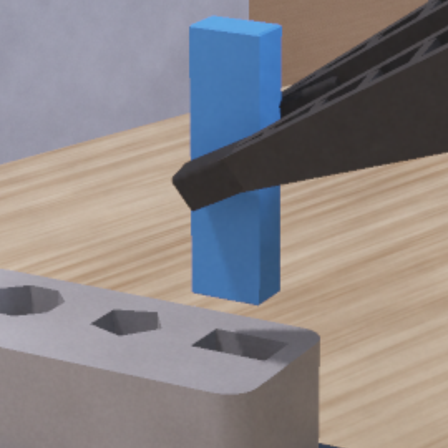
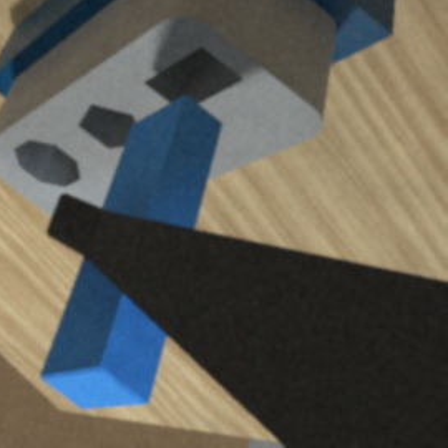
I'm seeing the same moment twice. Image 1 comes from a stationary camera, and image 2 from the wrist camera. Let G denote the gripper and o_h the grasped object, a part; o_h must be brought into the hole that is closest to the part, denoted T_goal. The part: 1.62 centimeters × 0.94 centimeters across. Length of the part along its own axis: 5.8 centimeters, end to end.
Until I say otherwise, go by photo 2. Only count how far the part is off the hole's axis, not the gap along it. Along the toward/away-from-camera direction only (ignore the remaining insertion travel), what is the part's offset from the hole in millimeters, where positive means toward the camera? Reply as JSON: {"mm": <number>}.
{"mm": -0.8}
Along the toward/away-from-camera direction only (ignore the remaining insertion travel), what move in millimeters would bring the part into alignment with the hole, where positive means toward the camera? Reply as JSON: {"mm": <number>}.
{"mm": 0.8}
